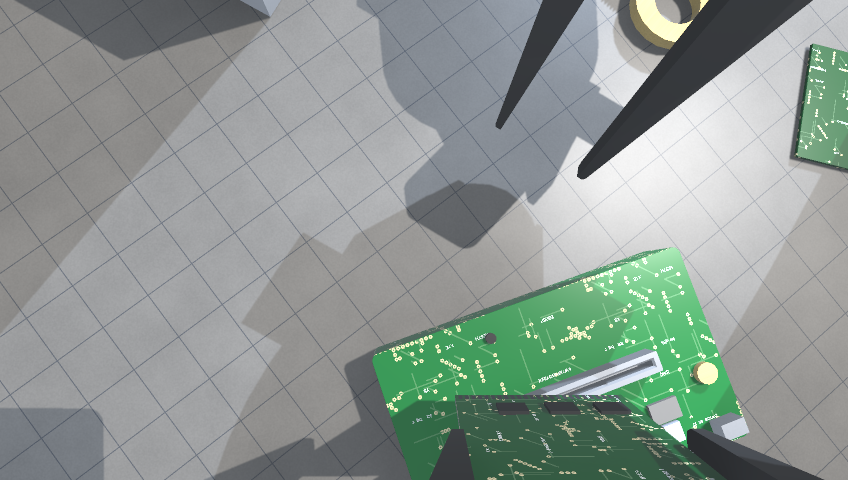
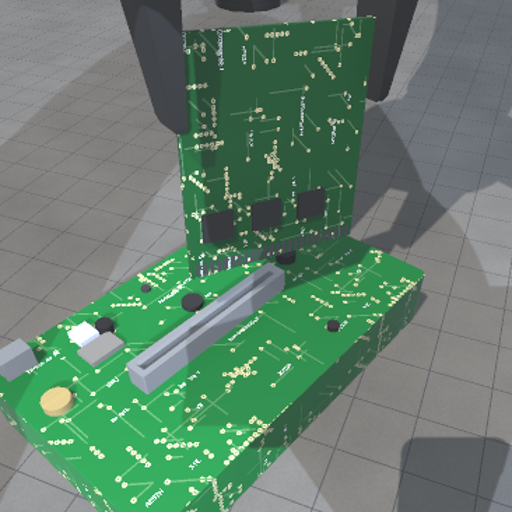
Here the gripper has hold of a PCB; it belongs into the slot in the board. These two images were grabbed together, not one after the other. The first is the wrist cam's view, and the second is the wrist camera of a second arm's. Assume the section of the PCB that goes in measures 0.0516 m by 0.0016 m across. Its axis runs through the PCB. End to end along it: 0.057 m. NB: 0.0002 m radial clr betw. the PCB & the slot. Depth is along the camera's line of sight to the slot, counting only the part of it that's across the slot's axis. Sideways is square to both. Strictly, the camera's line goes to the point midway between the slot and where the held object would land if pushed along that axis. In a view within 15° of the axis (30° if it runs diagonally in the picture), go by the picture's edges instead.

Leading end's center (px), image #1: (537, 397)
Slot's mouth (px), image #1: (585, 389)
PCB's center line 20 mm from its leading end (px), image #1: (554, 421)
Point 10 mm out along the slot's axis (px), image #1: (597, 395)
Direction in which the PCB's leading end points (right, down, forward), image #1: [0.01, 0.00, 1.00]
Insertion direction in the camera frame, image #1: [-0.06, 0.10, 0.99]
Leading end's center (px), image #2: (275, 254)
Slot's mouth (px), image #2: (212, 313)
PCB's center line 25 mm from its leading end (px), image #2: (277, 168)
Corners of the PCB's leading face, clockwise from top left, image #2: (191, 276), (345, 233), (348, 235), (194, 279)
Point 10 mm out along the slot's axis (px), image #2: (209, 287)
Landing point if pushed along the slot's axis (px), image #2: (275, 291)
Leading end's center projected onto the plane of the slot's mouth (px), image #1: (525, 388)
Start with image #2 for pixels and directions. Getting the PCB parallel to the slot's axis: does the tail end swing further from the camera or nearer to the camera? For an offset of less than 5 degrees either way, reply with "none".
Nearer
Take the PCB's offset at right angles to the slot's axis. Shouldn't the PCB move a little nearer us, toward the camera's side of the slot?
Yes
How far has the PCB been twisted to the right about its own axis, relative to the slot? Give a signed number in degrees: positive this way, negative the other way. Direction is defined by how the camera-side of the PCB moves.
-19
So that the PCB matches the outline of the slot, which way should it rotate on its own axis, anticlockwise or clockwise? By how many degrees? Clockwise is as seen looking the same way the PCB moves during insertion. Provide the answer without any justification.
19 degrees anticlockwise
